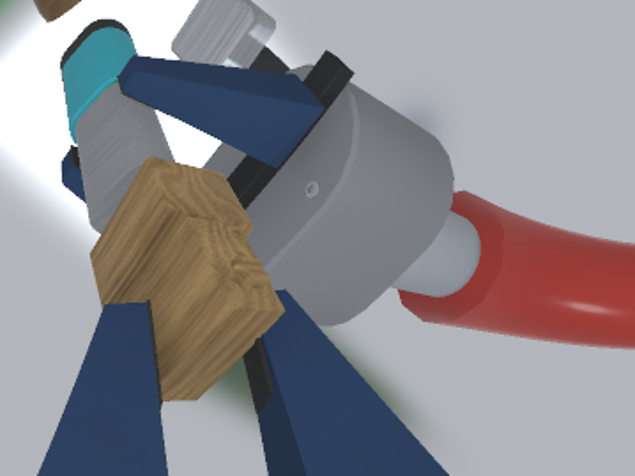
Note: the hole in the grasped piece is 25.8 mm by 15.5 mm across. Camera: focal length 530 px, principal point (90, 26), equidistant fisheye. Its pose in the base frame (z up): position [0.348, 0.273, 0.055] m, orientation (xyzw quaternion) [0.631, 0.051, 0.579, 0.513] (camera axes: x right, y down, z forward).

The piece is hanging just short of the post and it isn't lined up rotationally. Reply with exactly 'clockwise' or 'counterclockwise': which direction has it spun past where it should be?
counterclockwise
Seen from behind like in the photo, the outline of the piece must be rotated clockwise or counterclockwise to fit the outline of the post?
clockwise
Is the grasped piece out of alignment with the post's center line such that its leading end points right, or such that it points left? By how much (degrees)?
3.0° left
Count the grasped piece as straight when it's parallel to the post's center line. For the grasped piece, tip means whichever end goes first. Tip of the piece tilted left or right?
Left
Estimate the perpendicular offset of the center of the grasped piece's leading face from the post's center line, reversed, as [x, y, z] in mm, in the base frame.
[-1.7, -4.5, 1.9]
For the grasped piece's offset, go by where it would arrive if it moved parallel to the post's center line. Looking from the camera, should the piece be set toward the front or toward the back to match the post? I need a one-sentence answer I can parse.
It should be set toward the back.
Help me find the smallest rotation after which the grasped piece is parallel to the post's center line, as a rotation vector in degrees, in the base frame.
[0, -1, 3]
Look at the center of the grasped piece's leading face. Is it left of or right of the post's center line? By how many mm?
3.3 mm right
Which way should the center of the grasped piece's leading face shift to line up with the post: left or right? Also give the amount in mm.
3.3 mm left
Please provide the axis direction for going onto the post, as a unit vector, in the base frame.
[0.89, -0.42, -0.18]
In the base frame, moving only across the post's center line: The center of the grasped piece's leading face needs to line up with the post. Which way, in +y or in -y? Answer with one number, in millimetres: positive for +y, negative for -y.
-4.5
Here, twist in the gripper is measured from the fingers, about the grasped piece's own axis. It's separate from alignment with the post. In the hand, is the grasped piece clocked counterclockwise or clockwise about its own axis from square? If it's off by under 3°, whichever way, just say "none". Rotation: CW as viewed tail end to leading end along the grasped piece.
Clockwise
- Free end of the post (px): (135, 201)
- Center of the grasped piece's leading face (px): (155, 216)
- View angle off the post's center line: 44.5°
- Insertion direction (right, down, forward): [-0.11, -0.41, 0.91]
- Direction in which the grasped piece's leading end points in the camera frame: [-0.16, -0.39, 0.91]
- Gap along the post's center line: 10.2 mm
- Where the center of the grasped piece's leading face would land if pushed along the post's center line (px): (145, 185)
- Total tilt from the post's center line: 3.0°
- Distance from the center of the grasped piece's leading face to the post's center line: 5.2 mm
